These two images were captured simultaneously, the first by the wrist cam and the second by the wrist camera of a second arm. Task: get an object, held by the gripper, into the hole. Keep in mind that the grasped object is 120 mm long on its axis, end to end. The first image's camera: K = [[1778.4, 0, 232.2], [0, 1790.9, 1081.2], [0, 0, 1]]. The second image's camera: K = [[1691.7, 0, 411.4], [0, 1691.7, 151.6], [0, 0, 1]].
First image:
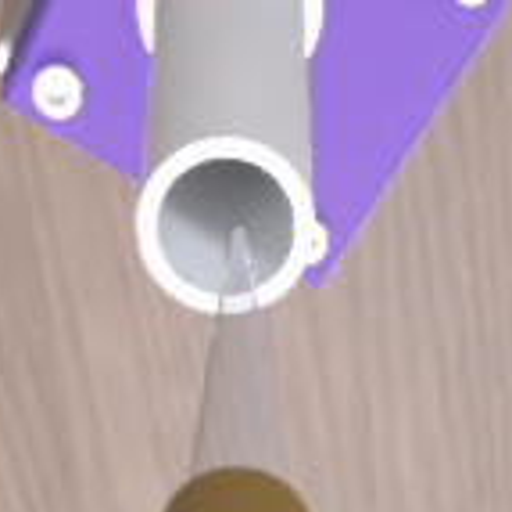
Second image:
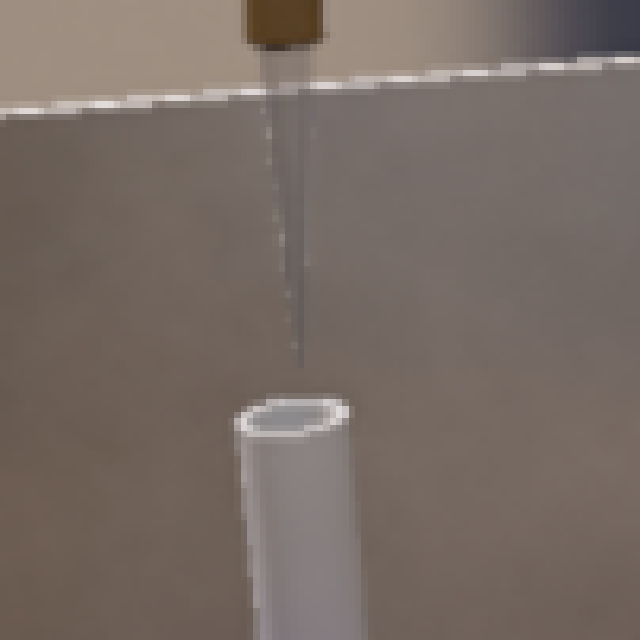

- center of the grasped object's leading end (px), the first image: (237, 236)
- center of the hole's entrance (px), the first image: (225, 228)
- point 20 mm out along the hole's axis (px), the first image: (223, 339)
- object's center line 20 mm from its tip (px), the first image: (237, 340)
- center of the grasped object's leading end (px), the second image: (300, 366)
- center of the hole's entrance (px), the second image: (292, 416)
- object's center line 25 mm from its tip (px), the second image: (293, 207)
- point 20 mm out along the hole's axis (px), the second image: (280, 291)
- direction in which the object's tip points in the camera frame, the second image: [0.03, 0.98, 0.20]
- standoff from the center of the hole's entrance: 8.8 mm
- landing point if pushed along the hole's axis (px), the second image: (306, 422)
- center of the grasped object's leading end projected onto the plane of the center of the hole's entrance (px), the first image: (238, 190)

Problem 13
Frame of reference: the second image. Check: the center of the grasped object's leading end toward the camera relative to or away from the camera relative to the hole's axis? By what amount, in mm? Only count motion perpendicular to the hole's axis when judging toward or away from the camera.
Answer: toward, 3.4 mm

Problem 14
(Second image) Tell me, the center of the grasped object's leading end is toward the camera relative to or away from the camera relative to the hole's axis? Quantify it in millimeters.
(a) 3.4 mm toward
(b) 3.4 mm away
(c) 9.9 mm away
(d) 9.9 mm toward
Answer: a

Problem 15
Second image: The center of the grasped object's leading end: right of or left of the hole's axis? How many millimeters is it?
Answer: right, 2.0 mm

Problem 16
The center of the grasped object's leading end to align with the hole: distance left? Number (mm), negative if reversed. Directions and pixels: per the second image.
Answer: 2.0

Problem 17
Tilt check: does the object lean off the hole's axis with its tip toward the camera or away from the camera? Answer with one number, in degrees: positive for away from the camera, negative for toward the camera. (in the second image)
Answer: 2

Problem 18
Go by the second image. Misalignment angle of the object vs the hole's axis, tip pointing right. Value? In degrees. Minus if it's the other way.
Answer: -3

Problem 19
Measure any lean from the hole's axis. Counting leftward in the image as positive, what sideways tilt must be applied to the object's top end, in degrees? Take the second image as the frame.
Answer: 3°

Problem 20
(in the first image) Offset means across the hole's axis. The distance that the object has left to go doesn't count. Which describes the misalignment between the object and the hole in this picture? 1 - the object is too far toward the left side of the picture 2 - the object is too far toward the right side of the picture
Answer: 2

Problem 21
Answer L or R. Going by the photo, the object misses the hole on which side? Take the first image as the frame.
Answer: R

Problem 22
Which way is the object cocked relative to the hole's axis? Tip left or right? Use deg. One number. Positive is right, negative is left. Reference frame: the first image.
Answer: 0

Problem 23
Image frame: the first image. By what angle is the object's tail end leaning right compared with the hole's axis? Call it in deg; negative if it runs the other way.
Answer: 0
